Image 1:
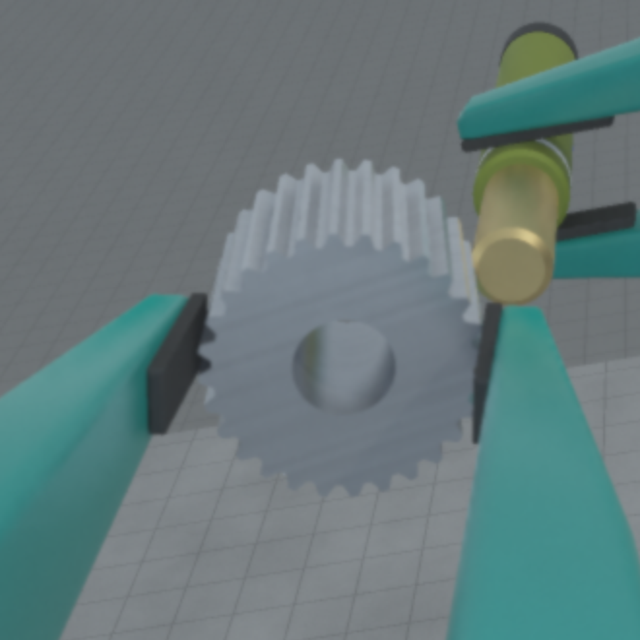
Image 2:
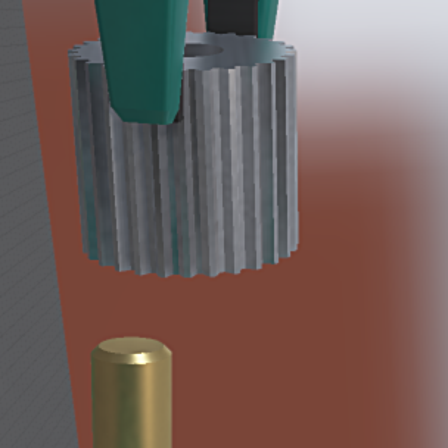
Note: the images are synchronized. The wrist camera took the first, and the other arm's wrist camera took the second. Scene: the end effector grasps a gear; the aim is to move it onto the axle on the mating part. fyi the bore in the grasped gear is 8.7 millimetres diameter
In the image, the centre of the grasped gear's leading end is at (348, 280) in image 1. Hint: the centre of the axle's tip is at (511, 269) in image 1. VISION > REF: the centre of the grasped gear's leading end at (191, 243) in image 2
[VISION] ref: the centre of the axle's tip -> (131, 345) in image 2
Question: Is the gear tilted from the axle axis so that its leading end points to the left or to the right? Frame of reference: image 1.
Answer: Left

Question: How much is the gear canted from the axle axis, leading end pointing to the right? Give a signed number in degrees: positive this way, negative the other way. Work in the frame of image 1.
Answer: -6
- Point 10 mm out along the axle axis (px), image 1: (506, 304)
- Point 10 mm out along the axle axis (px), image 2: (130, 252)
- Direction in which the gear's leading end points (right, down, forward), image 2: [-0.01, 0.91, 0.42]
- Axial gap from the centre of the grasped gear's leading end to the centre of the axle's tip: 8.2 mm
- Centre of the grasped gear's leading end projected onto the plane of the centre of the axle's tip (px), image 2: (191, 314)
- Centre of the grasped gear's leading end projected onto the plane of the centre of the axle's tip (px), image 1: (358, 252)

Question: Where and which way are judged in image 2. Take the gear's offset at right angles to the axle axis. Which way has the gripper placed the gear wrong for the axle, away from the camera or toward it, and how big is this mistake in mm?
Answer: Away from the camera, 13.9 mm.

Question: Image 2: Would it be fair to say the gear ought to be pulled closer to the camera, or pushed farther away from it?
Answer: pulled
